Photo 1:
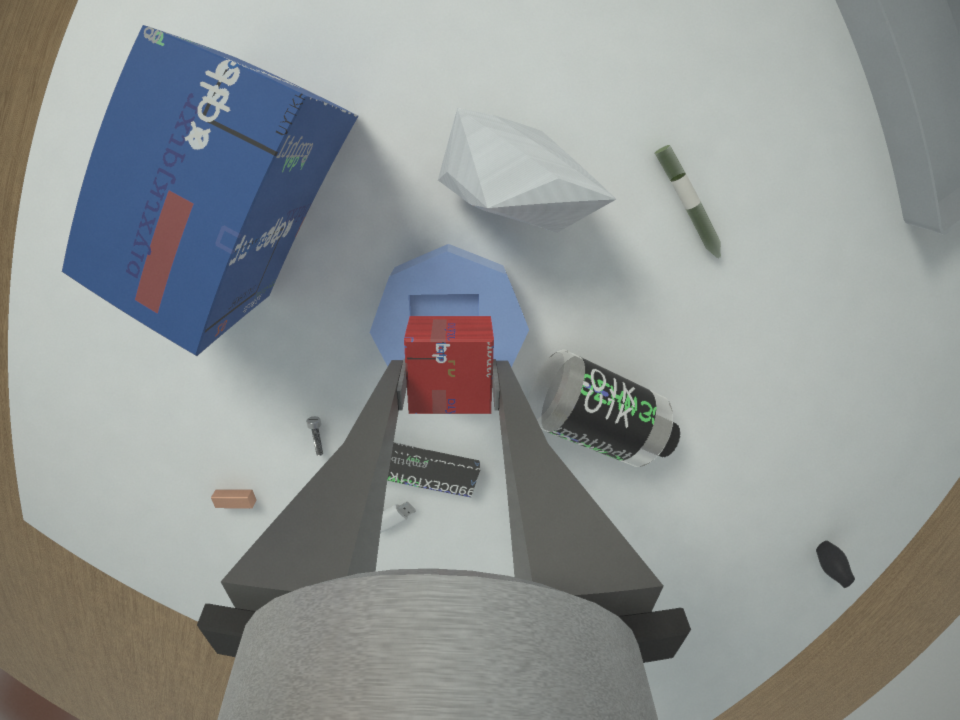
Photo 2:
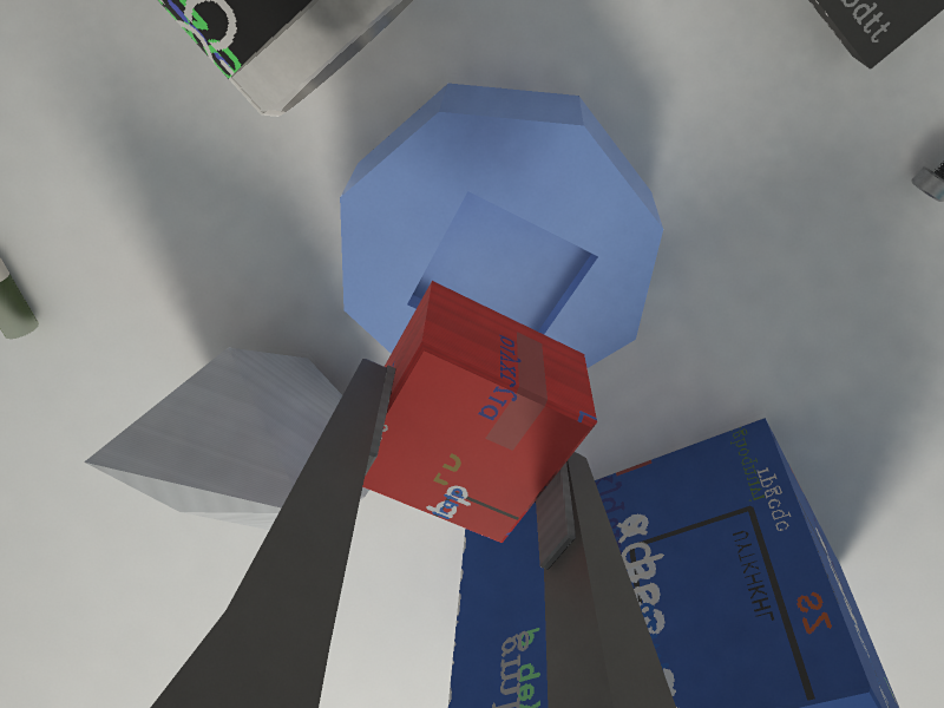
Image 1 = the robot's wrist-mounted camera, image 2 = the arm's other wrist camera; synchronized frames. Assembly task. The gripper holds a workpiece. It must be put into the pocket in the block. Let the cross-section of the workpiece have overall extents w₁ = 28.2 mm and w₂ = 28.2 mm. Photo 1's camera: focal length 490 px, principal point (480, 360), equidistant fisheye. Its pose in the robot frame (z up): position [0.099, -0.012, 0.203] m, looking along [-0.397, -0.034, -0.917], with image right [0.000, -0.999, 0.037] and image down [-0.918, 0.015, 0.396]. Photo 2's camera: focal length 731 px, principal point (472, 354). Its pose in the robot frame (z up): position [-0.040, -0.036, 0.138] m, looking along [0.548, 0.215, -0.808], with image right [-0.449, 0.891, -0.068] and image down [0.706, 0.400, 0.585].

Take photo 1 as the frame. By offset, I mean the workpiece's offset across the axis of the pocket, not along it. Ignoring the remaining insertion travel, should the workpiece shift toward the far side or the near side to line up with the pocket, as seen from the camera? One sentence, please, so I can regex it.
It should shift toward the far side.
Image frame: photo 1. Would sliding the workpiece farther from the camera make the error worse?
No
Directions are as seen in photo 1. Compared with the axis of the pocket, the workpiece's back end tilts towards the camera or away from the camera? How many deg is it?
Away, 4 degrees
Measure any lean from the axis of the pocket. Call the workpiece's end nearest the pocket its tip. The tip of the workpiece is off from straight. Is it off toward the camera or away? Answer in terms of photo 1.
toward
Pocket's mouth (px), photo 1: (444, 327)
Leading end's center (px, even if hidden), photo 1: (450, 351)
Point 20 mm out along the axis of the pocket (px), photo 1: (442, 344)
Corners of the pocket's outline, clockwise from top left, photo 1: (408, 295), (479, 293), (479, 358), (411, 359)
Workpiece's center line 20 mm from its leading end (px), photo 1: (449, 378)
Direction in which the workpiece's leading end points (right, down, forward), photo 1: [-0.03, -0.47, 0.88]
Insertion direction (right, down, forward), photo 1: [-0.04, -0.40, 0.92]
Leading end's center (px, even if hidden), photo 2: (469, 379)
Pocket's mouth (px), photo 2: (499, 281)
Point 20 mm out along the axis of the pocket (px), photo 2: (495, 336)
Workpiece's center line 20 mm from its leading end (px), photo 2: (465, 454)
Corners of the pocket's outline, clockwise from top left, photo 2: (468, 191), (598, 256), (526, 359), (406, 304)
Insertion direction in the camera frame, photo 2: [0.07, -0.58, 0.81]
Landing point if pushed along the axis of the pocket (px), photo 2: (480, 283)
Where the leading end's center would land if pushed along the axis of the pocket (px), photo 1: (451, 322)
